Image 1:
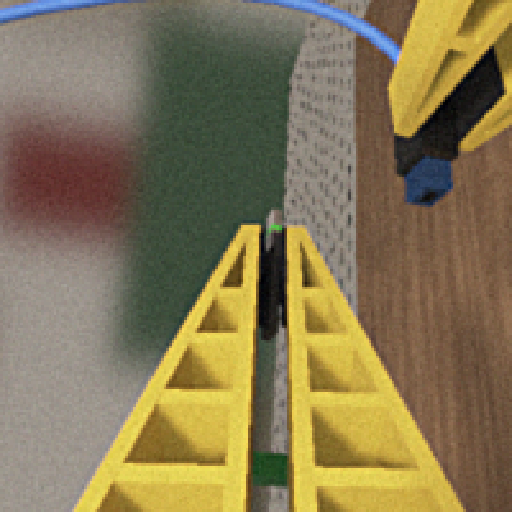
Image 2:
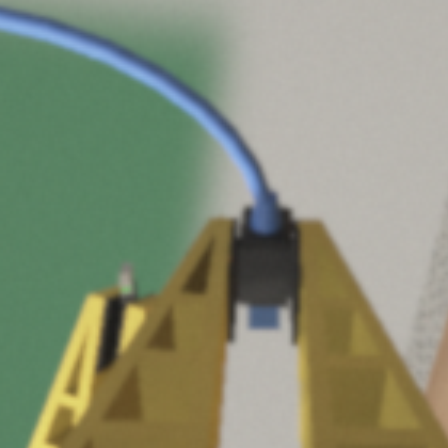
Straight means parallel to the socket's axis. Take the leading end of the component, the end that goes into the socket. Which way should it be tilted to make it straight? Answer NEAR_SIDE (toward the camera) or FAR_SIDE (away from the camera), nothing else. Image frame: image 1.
NEAR_SIDE

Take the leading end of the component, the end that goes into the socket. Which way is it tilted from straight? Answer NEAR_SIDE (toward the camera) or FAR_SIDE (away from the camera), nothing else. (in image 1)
FAR_SIDE

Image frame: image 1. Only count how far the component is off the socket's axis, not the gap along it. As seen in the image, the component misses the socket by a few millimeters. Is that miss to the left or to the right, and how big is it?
To the left, 35 mm
